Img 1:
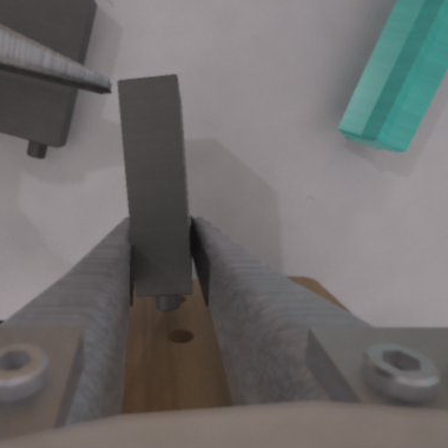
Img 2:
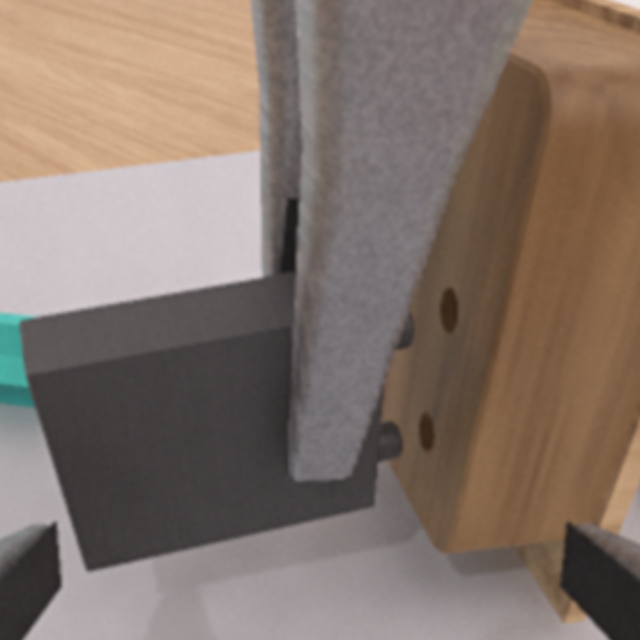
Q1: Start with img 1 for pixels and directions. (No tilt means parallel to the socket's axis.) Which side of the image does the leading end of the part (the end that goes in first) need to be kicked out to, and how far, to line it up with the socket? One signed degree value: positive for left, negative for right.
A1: 3°

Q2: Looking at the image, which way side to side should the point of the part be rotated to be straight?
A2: Left

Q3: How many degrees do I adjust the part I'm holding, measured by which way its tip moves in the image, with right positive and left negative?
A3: -3°

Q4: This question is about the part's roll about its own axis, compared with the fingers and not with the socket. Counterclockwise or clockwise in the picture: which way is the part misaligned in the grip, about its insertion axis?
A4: clockwise

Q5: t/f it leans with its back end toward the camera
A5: false

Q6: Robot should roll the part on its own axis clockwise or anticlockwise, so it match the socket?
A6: anticlockwise

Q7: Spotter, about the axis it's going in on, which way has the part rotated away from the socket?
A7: Clockwise

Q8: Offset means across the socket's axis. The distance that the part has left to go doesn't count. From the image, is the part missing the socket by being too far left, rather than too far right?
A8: Yes
